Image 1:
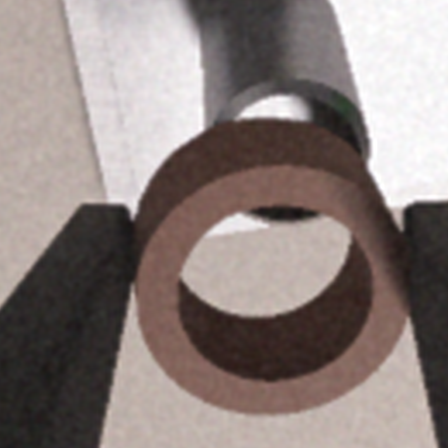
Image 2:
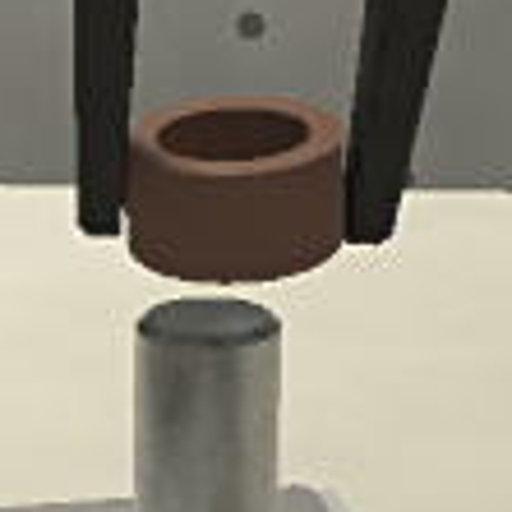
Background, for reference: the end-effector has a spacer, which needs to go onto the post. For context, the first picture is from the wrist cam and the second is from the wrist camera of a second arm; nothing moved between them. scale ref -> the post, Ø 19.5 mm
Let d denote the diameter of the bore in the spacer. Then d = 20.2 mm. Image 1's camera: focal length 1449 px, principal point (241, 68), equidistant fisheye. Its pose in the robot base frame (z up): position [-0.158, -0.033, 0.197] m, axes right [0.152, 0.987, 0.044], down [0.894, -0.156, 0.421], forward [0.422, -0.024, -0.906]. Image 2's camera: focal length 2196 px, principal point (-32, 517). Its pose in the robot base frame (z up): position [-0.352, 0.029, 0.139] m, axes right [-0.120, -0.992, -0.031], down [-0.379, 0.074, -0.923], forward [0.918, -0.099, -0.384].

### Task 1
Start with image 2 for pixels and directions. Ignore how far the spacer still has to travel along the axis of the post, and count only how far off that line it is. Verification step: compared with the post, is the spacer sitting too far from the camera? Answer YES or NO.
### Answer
YES
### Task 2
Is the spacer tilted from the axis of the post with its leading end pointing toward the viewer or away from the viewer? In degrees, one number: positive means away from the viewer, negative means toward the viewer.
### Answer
7
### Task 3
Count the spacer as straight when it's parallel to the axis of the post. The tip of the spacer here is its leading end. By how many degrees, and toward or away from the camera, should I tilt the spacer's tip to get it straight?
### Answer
7 degrees, toward the camera.
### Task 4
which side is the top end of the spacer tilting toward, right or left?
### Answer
left
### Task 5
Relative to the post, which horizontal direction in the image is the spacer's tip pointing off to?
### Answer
Right
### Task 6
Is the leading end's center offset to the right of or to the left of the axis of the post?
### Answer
right
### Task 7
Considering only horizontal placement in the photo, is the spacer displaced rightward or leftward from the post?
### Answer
It's displaced rightward.
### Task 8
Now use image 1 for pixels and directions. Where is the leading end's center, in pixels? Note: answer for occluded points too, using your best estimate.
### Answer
(260, 235)
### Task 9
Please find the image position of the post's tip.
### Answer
(289, 160)
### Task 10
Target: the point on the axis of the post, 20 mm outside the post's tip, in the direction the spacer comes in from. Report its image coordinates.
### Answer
(304, 252)
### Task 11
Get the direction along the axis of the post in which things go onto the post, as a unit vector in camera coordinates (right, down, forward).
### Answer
[-0.04, -0.42, 0.91]
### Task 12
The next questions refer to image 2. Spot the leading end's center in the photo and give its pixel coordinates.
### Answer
(235, 241)
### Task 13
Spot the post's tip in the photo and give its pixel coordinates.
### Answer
(208, 314)
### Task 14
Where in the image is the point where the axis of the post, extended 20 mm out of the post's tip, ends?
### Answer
(210, 166)
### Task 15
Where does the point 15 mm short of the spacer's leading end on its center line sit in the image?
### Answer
(232, 134)
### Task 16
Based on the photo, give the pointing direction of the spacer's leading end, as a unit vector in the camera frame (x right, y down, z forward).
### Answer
[0.08, 0.87, 0.49]
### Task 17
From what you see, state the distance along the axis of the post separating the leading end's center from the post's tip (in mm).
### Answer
8.6 mm
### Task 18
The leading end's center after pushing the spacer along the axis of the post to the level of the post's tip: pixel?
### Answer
(234, 303)
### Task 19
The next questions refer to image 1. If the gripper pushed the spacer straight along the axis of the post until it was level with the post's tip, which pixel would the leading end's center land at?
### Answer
(256, 197)
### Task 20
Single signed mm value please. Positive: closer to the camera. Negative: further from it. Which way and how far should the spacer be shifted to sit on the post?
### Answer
4.3
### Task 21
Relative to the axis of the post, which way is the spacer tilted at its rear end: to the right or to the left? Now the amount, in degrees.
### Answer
right, 4°
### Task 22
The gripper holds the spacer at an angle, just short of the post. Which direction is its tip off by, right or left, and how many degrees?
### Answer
Left, 4 degrees
